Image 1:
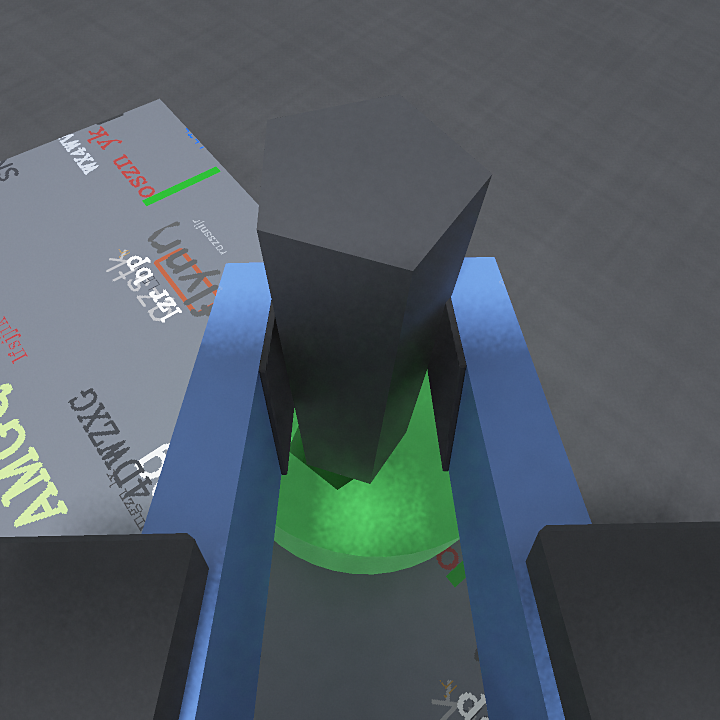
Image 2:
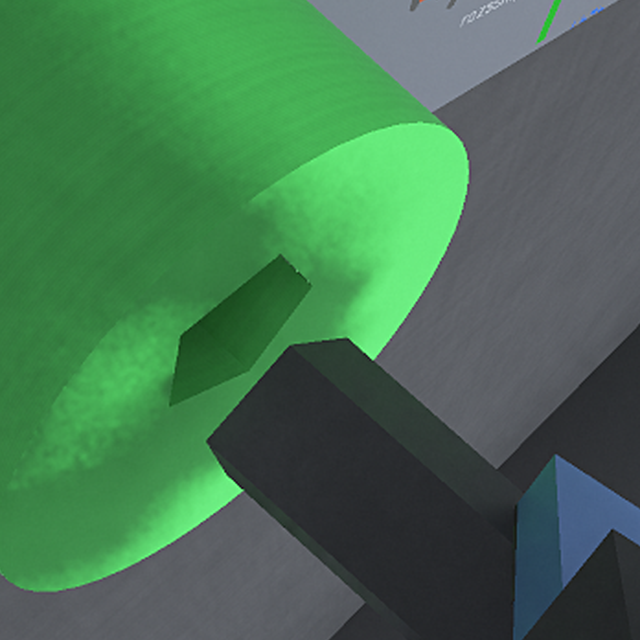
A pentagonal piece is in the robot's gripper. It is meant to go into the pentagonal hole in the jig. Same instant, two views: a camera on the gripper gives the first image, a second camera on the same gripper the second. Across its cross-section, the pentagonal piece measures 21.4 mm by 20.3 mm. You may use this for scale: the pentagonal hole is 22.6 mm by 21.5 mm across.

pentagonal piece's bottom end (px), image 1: [352, 432]
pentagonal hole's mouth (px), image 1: [339, 436]
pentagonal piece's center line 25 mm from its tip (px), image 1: [354, 381]
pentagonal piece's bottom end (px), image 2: [276, 403]
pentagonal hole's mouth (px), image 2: [240, 331]
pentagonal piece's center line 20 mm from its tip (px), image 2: [407, 520]
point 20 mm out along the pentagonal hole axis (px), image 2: [366, 449]
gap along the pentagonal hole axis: 9.2 mm
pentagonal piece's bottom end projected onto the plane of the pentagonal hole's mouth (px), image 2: [218, 348]
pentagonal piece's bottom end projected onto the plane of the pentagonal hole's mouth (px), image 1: [350, 447]
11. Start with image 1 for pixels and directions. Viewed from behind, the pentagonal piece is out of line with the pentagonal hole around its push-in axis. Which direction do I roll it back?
Clockwise
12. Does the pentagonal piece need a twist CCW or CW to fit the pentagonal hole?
It needs a 21° twist CW.
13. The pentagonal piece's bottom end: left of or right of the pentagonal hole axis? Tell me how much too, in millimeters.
2.5 mm right
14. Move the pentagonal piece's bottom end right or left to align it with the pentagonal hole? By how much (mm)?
2.5 mm left
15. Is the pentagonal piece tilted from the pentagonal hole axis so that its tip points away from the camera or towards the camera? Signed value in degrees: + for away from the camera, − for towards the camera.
+1
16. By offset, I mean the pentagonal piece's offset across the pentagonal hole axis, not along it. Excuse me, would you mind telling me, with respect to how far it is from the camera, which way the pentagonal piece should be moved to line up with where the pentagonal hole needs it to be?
Farther from the camera
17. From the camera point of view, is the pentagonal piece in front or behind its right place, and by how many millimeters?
In front, 2.1 mm
